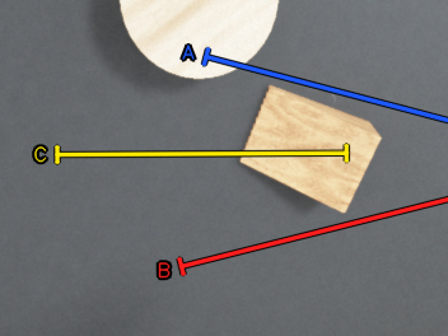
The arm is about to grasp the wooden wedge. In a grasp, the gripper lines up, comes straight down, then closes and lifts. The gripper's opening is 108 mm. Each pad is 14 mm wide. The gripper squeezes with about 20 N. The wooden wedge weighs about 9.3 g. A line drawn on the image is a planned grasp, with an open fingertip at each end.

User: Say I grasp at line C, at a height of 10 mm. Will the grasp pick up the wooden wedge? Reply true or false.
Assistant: false
